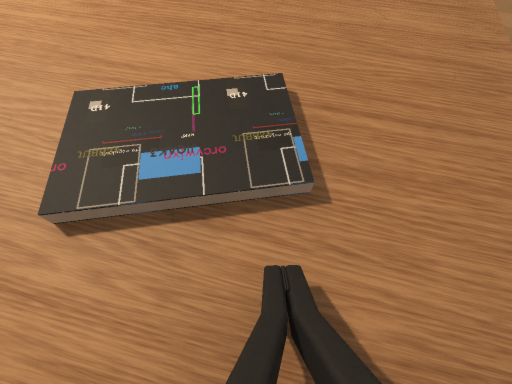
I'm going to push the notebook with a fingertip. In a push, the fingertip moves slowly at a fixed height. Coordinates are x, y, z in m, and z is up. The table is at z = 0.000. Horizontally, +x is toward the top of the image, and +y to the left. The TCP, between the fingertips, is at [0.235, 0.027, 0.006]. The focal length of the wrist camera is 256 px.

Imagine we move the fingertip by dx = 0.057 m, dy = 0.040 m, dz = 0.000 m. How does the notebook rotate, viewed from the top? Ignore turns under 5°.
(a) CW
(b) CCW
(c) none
c

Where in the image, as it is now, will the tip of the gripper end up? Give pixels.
[201, 166]

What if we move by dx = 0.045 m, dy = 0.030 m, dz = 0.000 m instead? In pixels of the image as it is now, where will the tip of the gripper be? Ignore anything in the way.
[219, 186]

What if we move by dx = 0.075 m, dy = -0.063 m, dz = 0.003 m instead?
[390, 137]
